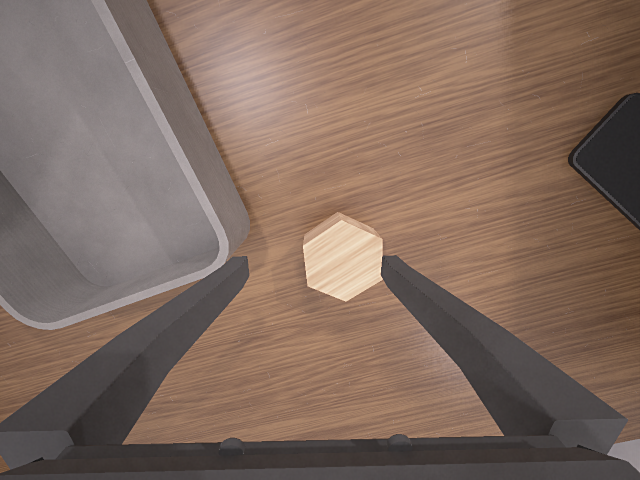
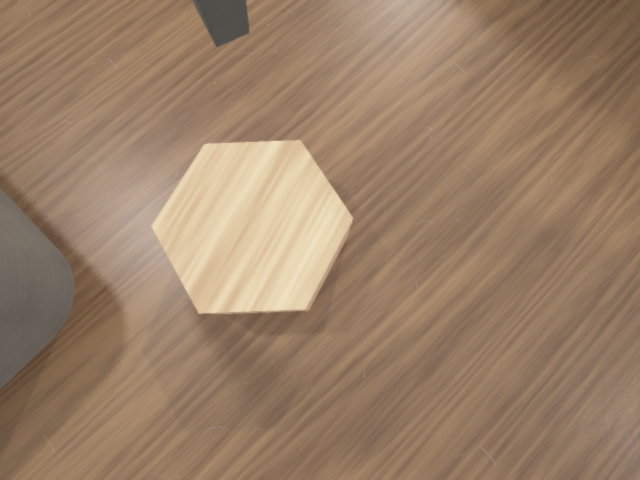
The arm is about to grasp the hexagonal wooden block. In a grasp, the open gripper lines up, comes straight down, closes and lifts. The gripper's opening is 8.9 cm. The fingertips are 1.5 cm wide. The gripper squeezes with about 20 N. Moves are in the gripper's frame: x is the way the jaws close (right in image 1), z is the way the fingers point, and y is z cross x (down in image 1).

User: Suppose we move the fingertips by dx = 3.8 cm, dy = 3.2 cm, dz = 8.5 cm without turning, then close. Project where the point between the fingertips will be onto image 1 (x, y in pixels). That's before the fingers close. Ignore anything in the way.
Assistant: (351, 258)

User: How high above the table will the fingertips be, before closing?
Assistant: 2.3 cm

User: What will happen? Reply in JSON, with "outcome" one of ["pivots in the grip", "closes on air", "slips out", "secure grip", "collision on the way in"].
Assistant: {"outcome": "collision on the way in"}
